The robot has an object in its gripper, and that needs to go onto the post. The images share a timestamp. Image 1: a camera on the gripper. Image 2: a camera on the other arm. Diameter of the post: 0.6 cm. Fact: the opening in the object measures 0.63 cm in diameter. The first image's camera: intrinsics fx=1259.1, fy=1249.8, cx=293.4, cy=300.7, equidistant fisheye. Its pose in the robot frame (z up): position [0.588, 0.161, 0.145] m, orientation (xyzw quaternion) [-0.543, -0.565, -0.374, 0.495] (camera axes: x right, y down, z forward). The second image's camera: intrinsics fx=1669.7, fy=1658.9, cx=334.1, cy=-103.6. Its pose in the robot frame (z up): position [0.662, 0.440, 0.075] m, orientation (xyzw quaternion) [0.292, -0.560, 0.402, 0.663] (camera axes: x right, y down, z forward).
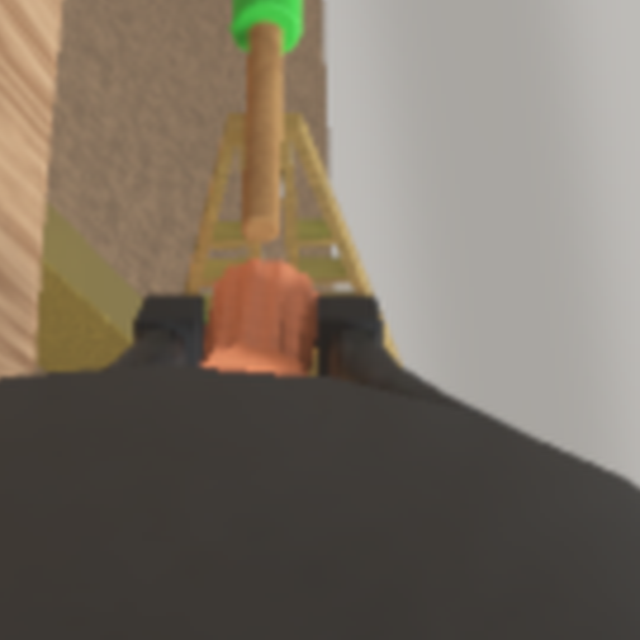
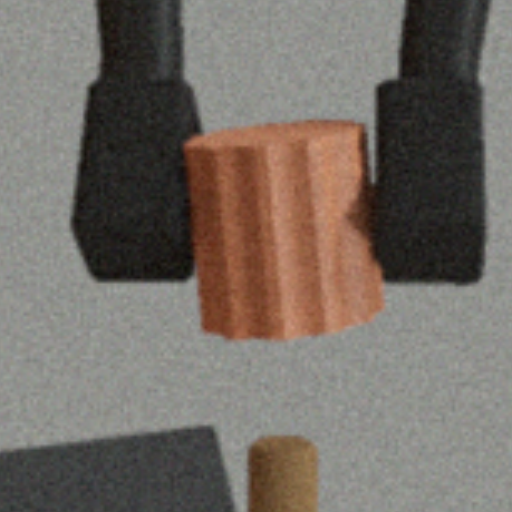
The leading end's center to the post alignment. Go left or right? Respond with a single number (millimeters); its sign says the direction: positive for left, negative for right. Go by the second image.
1
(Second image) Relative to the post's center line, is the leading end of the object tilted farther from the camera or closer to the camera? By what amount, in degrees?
closer, 1 deg
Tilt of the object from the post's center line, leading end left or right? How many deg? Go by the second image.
right, 5 deg
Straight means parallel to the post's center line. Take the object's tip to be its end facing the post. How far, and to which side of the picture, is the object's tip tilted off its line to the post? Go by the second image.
5° to the right
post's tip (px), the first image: (260, 232)
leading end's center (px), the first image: (266, 294)
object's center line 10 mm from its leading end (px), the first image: (258, 346)
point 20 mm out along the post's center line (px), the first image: (257, 333)
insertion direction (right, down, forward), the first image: [0.00, -0.76, 0.64]
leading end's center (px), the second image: (292, 317)
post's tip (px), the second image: (282, 443)
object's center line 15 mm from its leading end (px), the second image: (275, 142)
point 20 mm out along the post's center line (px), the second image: (281, 211)
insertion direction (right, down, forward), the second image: [0.00, 1.00, -0.02]
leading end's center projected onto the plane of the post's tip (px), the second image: (293, 449)
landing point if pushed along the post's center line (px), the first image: (267, 239)
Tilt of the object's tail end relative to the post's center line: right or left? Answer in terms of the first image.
left
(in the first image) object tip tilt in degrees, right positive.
5
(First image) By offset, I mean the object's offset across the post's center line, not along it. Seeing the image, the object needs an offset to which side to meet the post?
The left
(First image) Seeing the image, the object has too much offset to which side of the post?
The right
